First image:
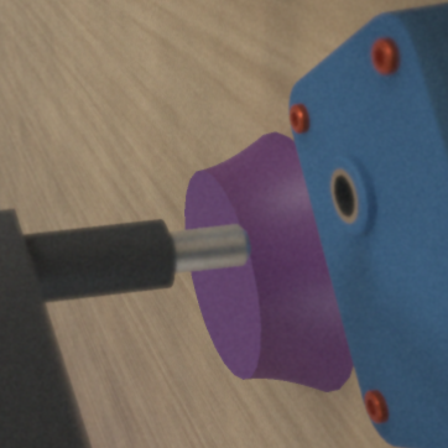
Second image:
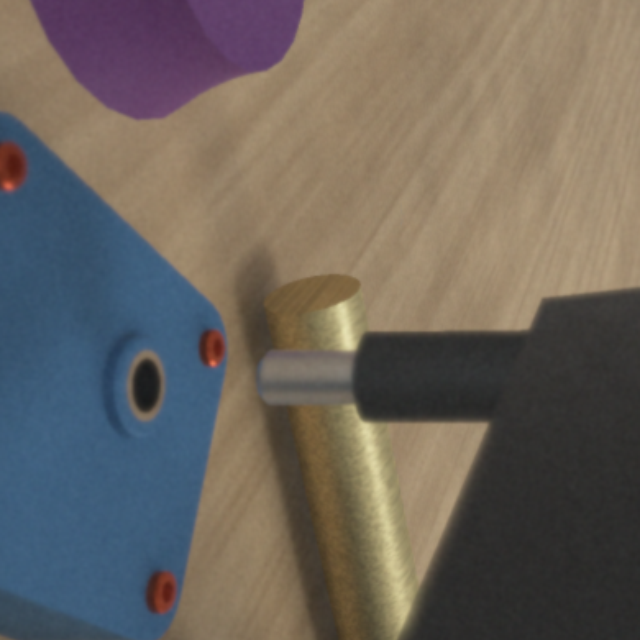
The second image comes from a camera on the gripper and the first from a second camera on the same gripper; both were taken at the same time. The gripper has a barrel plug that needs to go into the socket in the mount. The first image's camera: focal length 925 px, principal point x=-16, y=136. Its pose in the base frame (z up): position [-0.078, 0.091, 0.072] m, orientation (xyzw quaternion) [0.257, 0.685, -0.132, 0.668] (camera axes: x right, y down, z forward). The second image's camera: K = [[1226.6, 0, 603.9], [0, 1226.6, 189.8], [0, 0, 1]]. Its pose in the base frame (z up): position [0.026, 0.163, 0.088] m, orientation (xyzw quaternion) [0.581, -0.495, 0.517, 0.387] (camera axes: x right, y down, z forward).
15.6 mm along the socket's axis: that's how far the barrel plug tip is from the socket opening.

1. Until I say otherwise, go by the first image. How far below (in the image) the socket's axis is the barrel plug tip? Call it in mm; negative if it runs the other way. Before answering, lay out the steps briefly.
Tip at x=245, y=244, socket at x=344, y=195
Gap along the axis ≈ 15.6 mm
Pushed straight in, it lands at x=356, y=224
Its miss has a component of 30.1 px down in the image
Scale that way ≈ 7.42 px/mm
Offset = 30.1 / 7.42 = 4.1 mm
=> 4.1
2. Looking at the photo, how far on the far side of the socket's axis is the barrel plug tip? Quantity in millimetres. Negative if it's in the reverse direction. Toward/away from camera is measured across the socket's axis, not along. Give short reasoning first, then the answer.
The first image: tip at x=245, y=244, socket at x=344, y=195
The second image: tip at x=263, y=377, socket at x=146, y=385
Let g be the gap along the axis, d the offset away from the first image's camera, and s the offset downward in the first image
s ≈ 4.1 mm
In the first image it looks 13.5 mm out along the axis: 0.91 g + 0.41 d - 0.01 s = 13.5
In the second image it looks -0.3 mm across the axis (down is positive): -0.88 d - 0.47 s = -0.3
Solving: g = 15.7 mm, d = -1.8 mm
=> -1.8
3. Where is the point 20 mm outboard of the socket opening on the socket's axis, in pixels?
x=203, y=220
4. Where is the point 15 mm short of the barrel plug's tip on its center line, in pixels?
x=135, y=256
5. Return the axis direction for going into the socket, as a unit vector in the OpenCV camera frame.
[0.98, -0.16, 0.07]
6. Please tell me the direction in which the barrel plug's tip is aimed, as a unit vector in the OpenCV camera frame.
[0.99, -0.10, 0.07]
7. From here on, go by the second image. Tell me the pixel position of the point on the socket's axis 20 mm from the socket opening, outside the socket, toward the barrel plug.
x=321, y=378
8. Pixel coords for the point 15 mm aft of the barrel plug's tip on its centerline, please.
x=405, y=376
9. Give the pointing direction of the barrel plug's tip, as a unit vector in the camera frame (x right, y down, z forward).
[-0.99, 0.02, 0.12]
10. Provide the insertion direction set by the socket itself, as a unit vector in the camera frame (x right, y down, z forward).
[-0.98, 0.06, 0.17]
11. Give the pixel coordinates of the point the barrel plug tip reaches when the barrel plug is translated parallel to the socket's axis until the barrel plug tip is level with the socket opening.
x=123, y=383
